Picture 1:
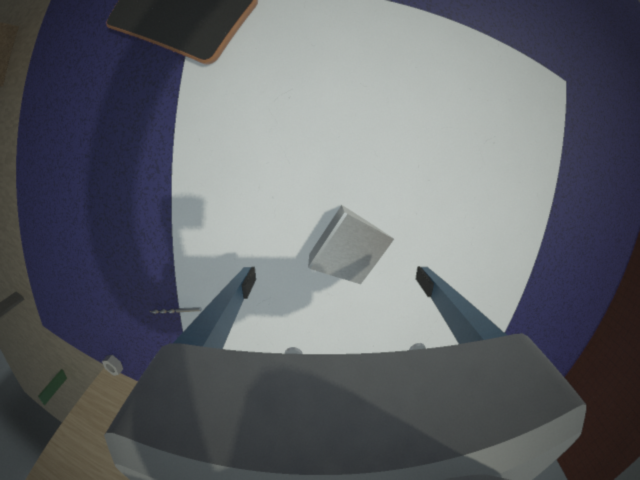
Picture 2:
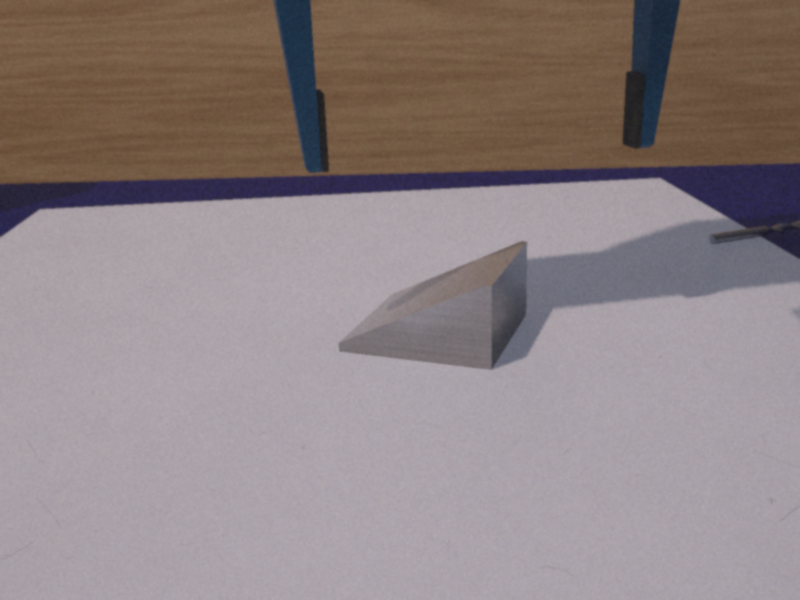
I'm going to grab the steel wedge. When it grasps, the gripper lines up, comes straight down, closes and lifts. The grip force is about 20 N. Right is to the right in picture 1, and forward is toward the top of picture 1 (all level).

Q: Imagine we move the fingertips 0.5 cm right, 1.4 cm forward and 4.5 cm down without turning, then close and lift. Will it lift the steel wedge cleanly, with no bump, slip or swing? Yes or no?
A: No
